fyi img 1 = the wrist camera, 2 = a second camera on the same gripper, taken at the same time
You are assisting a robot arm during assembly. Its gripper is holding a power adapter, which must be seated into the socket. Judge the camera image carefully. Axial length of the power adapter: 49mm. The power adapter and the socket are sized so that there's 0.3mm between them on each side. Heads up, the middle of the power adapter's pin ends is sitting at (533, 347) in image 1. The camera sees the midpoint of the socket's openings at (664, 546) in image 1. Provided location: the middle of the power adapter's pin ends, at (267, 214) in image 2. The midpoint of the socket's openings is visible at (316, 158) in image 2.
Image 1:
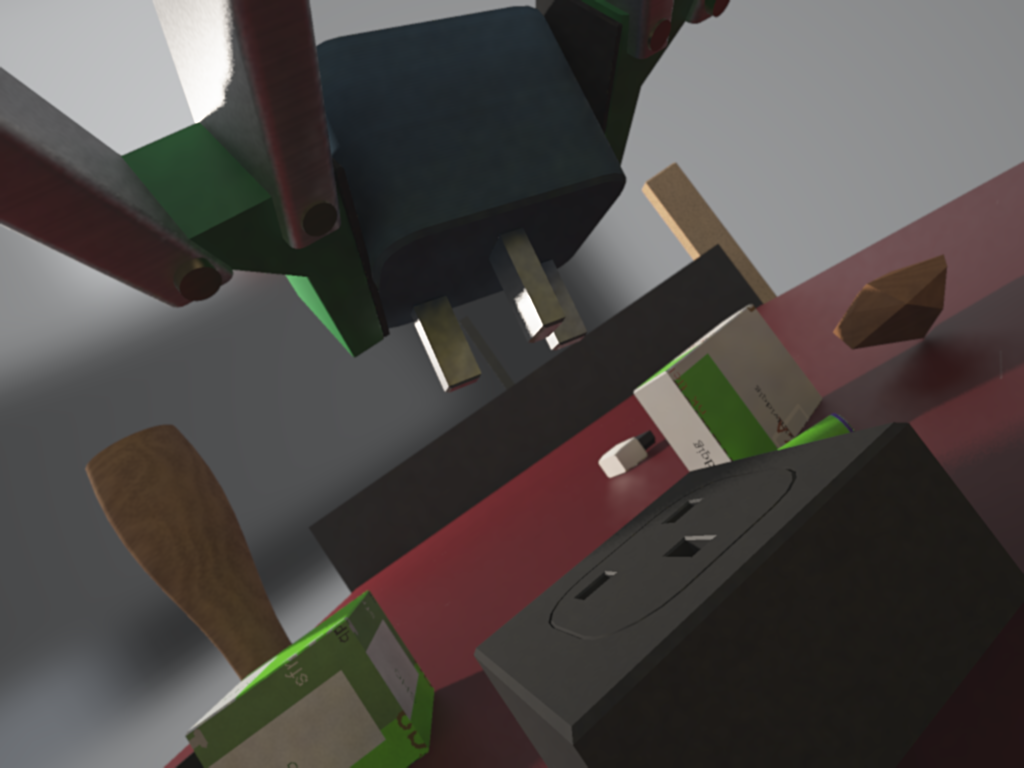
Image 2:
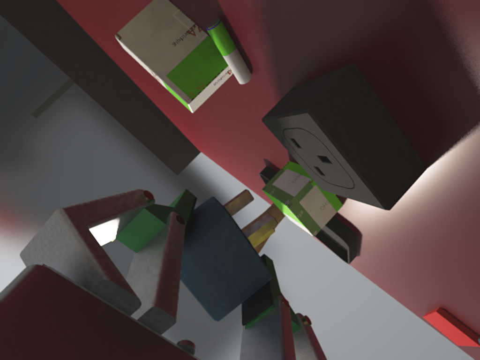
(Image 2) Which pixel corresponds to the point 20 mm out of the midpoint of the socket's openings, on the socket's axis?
(290, 185)

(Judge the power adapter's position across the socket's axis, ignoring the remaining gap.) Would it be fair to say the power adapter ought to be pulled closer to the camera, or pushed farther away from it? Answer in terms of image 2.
pushed

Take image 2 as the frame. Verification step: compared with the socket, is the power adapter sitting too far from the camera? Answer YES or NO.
NO

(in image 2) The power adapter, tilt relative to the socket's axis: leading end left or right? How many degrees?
9° right

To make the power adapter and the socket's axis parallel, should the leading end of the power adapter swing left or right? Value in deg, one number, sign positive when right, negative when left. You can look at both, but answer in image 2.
-9

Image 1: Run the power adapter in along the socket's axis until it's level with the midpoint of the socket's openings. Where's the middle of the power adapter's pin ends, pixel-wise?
(674, 546)

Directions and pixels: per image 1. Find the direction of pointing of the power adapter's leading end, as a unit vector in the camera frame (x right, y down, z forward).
[0.41, 0.90, -0.13]

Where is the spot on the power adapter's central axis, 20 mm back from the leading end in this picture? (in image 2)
(235, 238)

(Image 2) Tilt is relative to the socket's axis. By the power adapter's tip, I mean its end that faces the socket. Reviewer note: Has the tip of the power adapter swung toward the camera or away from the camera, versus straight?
The tip has swung 5° away from the camera.

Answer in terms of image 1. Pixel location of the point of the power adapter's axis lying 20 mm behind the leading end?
(484, 242)

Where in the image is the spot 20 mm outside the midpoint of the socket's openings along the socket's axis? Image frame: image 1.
(594, 447)

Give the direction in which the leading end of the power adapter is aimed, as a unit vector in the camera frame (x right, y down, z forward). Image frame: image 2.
[0.80, -0.58, 0.15]

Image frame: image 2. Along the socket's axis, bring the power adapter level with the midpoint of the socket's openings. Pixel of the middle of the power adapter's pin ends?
(320, 159)
